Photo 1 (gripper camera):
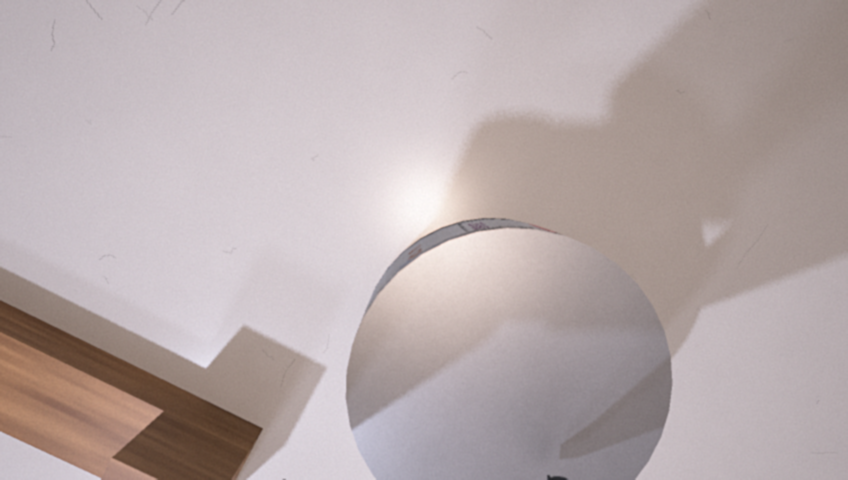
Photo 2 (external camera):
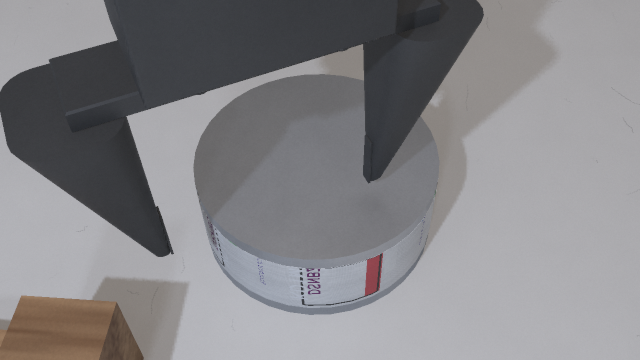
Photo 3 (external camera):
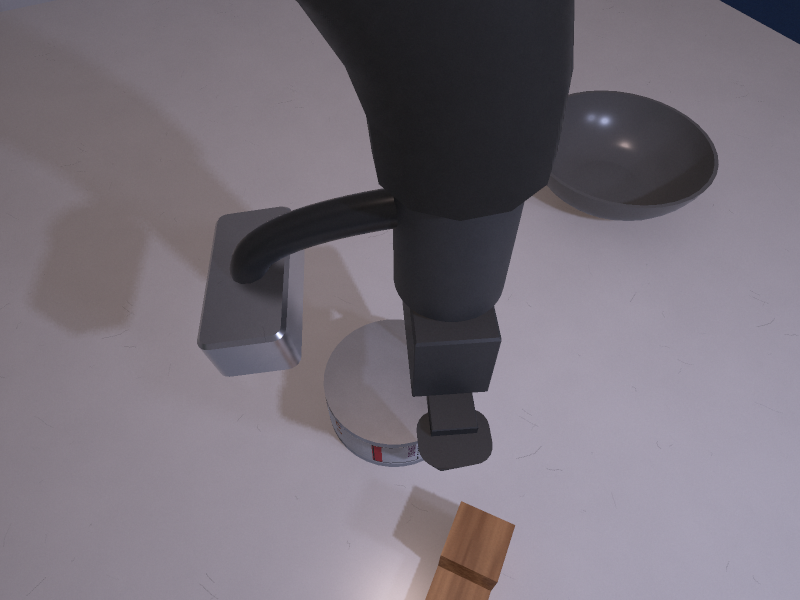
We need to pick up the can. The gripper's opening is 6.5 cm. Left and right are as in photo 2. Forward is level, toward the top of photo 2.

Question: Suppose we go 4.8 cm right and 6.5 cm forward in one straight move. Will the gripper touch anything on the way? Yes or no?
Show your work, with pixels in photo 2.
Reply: Path of the gripper's tip: (272, 212) to (409, 71)
Height above the table: 4.1 cm to 4.1 cm
Nothing is in the way.
Answer: No
